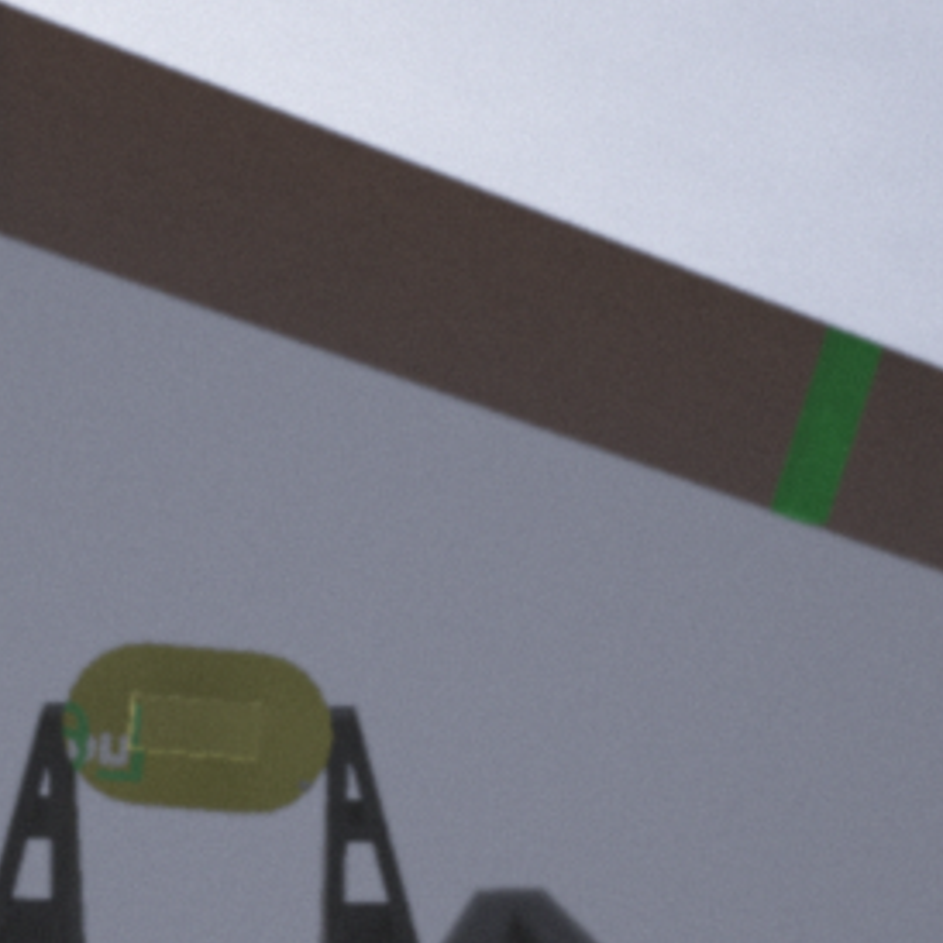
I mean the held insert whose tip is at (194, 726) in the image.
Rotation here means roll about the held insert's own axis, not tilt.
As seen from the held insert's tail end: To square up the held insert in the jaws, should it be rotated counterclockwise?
no

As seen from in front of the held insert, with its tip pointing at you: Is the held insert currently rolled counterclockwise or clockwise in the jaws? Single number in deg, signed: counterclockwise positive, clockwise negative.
-4
